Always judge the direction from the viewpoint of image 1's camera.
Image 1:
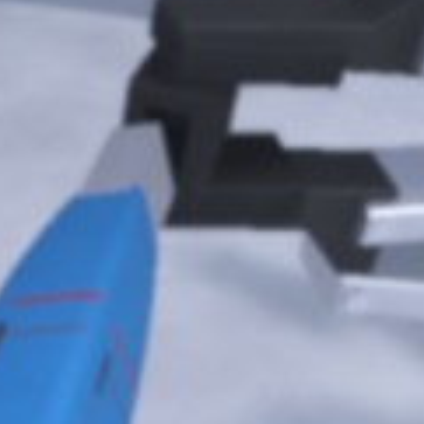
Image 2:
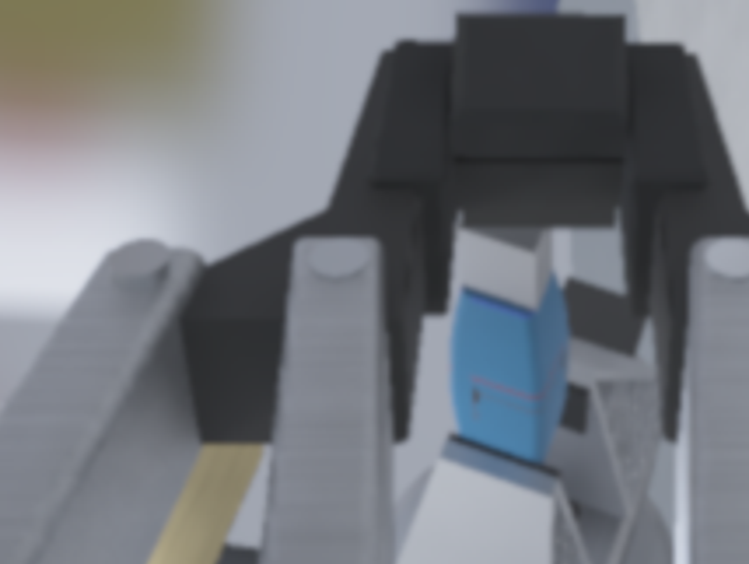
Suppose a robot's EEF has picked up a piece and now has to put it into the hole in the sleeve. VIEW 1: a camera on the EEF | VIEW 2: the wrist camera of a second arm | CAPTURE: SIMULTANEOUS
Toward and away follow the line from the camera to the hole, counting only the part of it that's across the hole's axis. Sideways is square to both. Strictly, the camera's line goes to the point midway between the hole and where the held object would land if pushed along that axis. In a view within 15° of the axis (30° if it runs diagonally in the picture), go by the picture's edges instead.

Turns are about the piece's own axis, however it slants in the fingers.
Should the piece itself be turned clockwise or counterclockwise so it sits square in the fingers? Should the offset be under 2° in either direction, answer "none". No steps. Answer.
none
